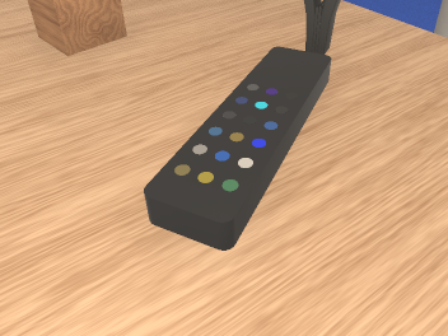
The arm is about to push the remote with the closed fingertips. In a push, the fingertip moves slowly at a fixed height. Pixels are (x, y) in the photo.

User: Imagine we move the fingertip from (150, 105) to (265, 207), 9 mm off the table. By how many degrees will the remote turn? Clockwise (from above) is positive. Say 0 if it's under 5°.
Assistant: -32
